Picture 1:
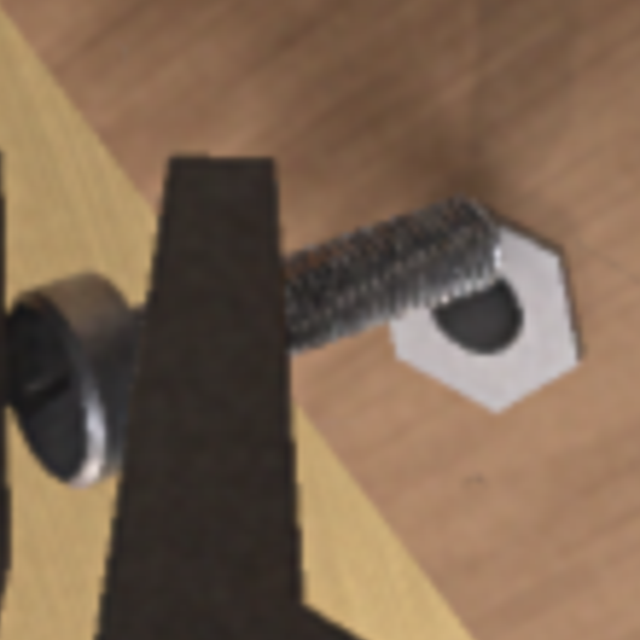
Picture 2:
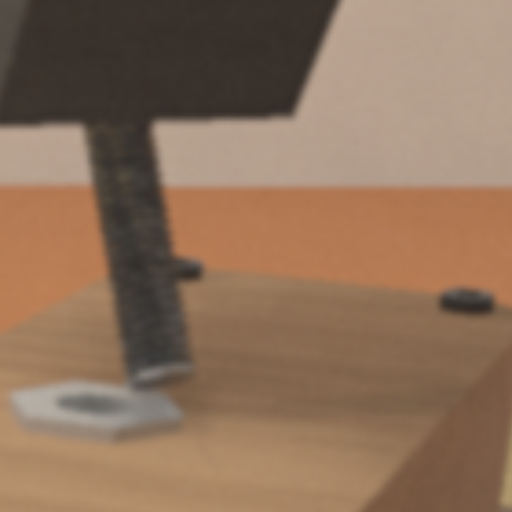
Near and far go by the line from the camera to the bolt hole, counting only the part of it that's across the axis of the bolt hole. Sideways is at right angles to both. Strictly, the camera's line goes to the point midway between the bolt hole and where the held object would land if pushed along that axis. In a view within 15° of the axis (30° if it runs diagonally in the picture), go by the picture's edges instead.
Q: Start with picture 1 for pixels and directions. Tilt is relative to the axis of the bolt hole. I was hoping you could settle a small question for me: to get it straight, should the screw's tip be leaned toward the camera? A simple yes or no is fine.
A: No
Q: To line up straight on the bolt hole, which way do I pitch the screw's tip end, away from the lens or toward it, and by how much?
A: Away from the lens, 16°
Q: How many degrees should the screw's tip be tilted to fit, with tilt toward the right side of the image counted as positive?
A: -25°
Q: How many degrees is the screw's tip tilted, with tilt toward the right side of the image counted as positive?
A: 25°
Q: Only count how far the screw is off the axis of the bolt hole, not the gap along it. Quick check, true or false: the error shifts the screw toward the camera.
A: True
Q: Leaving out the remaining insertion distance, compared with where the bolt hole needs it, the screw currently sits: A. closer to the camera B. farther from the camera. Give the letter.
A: A
